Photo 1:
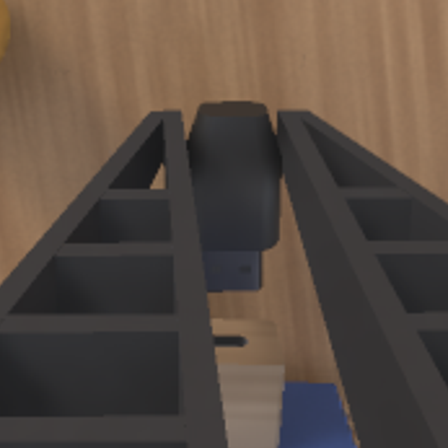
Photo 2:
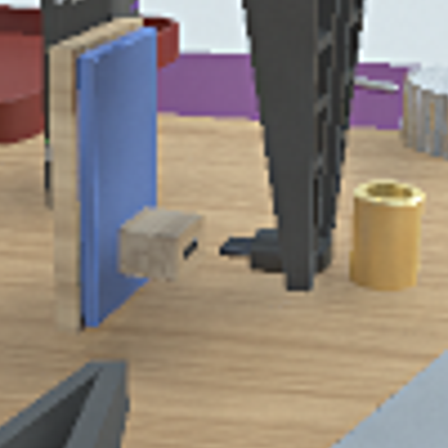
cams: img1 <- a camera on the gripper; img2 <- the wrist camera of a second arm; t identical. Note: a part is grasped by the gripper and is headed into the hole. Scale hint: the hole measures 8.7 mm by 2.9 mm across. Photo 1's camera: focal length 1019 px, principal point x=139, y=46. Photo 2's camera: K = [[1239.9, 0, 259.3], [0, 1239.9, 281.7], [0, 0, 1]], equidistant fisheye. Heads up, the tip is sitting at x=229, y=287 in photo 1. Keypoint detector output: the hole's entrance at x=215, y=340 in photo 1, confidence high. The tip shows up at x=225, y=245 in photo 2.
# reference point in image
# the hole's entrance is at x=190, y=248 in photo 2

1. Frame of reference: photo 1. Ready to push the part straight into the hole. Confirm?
Not yet. Swing the part's tail end 2.0 degrees away from the camera, pivoting on its tip. Shift the part 1 mm left and 2 mm away from the camera. Then slide it straight in.
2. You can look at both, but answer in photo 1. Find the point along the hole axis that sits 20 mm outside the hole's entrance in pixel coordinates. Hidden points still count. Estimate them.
x=222, y=199
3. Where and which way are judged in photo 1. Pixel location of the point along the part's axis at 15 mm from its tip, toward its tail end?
x=231, y=179
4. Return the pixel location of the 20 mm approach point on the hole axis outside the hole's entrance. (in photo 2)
x=273, y=260
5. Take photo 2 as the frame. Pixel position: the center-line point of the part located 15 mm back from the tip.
x=289, y=252
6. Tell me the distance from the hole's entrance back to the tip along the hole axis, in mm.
9
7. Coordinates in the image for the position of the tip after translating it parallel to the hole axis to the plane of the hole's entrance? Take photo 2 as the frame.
x=188, y=240
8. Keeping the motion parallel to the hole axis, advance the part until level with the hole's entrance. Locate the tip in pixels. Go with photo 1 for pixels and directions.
x=226, y=350
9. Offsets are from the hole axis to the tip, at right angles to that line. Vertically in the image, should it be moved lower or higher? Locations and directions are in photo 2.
Lower
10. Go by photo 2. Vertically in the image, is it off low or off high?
High
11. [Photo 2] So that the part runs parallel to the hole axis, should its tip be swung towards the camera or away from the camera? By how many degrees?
1.3 degrees away
